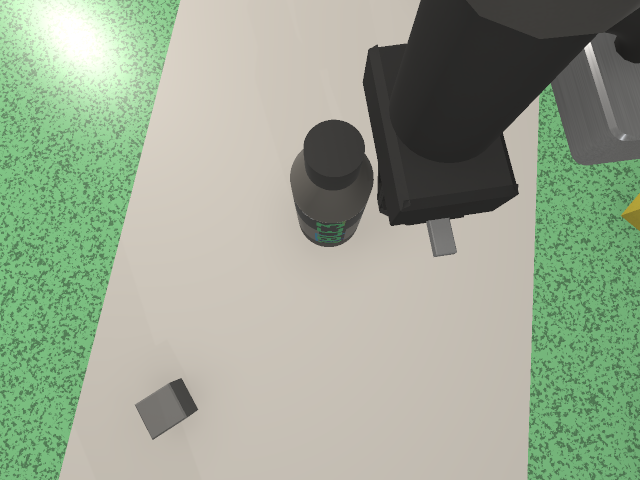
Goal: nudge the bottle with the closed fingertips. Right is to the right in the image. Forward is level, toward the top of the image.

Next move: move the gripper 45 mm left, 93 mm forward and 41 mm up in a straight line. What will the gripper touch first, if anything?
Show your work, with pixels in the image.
Path of the gripper's tip: (389, 204) to (328, 53)
Height above the table: 12 mm to 53 mm
After 24 mm, the body of the gripper hits the bottle at (364, 146).
Answer: The bottle
